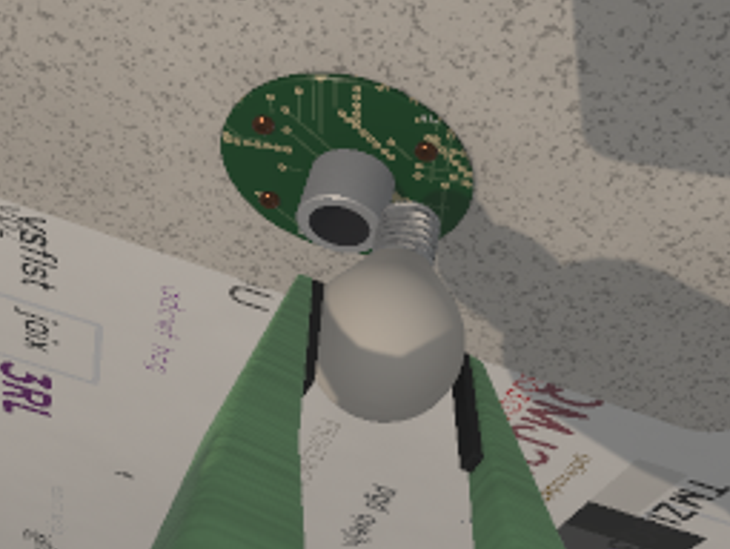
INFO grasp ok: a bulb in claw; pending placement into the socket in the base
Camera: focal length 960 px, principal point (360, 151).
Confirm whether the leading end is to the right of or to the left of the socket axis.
Right

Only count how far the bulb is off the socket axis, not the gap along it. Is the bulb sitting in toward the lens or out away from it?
in
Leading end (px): (410, 220)
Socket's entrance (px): (339, 226)
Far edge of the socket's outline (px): (335, 244)
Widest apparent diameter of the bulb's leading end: 61 px
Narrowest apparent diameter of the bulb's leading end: 40 px
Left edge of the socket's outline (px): (308, 218)
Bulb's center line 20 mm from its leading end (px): (395, 291)
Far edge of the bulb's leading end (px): (404, 240)
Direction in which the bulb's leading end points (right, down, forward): [0.19, -0.68, 0.71]
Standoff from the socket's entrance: 1.5 mm
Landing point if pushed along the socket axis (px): (411, 216)
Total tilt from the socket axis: 3°
